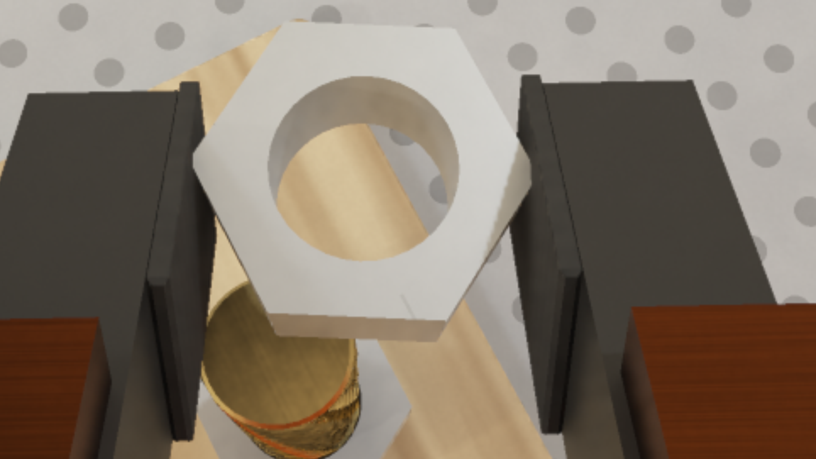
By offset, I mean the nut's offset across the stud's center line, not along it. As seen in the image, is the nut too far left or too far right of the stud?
Too far right
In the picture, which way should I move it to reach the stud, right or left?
left
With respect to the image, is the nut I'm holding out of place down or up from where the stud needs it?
up
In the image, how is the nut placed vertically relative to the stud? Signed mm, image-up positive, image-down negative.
+13 mm
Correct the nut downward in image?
Yes
